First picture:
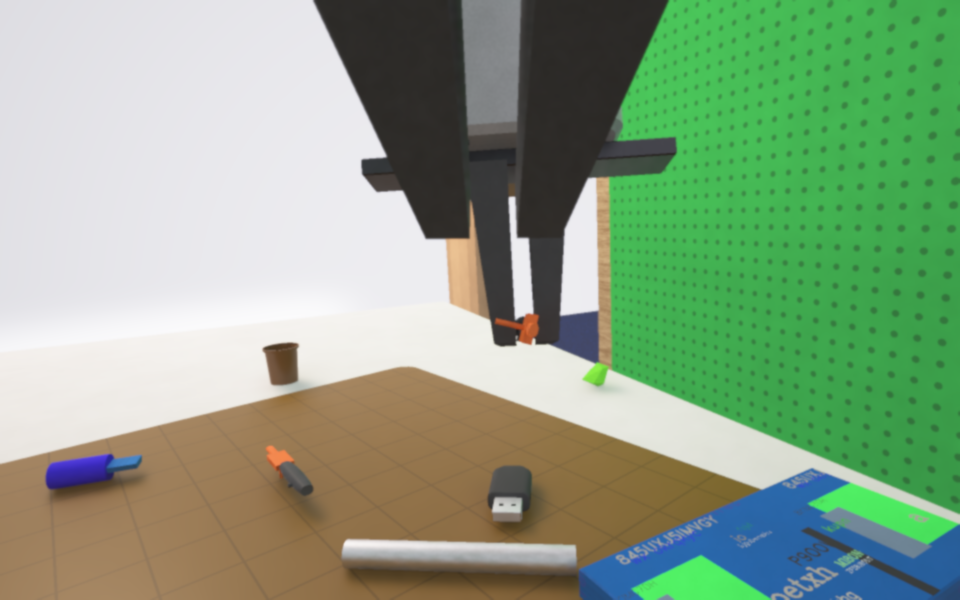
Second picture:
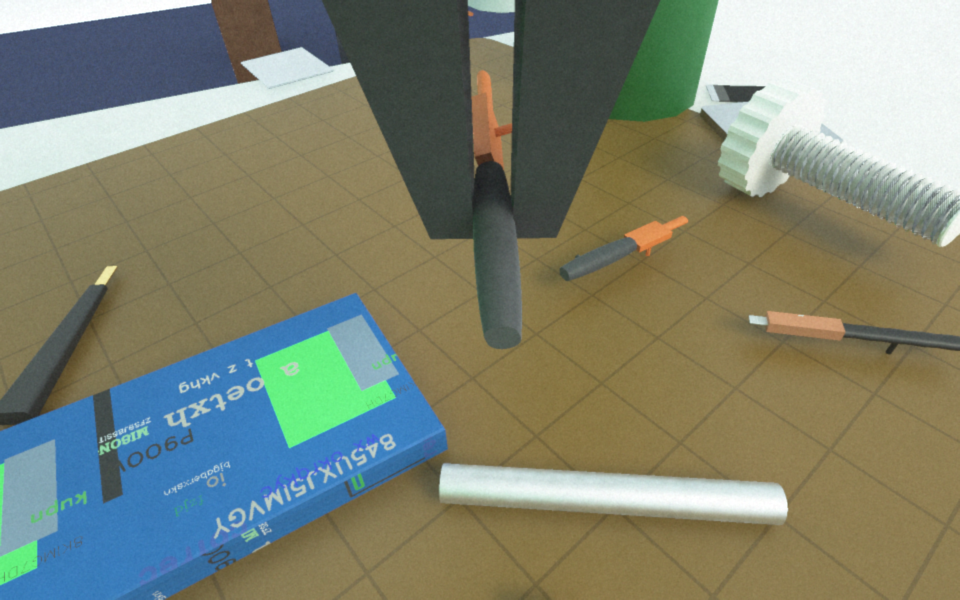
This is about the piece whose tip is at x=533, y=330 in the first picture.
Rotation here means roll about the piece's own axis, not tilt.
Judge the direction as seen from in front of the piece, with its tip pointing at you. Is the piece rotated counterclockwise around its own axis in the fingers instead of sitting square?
No
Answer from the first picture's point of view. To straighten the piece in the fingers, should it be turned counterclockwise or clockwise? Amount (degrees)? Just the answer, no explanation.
16° counterclockwise
